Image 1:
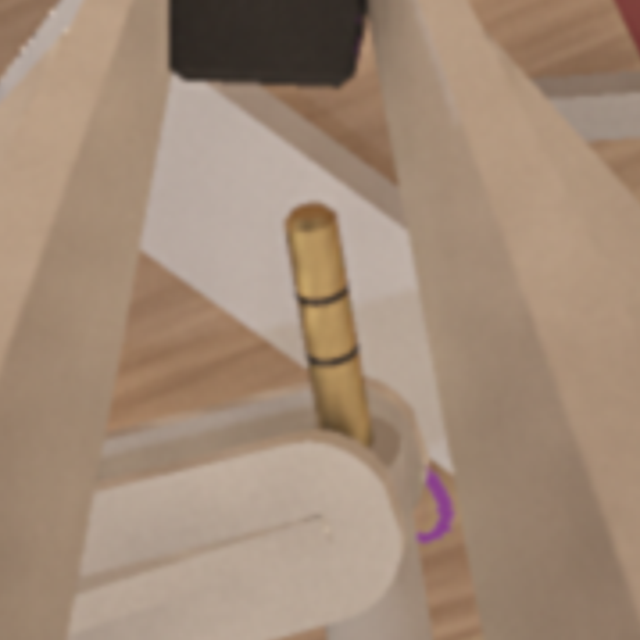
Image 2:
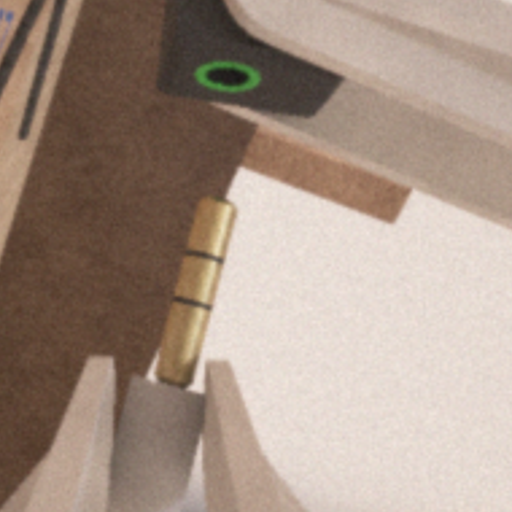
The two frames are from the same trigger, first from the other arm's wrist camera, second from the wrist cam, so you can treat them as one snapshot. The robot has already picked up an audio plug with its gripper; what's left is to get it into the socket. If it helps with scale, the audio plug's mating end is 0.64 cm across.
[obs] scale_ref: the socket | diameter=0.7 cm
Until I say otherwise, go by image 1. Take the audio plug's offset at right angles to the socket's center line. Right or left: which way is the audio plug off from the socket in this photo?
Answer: It's off to the right.
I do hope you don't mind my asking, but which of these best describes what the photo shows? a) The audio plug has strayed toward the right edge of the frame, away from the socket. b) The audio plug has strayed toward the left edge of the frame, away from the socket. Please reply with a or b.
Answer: a
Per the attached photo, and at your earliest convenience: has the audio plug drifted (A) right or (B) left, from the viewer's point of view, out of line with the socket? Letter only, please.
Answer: A
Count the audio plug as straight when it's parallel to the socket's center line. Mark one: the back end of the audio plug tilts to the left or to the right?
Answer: right
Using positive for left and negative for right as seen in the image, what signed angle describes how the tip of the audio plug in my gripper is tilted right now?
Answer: 10°
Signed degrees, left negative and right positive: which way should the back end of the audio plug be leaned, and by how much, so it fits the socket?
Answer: -10°
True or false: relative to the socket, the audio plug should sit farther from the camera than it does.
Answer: True
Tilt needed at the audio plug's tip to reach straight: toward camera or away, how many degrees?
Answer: Away, 7°
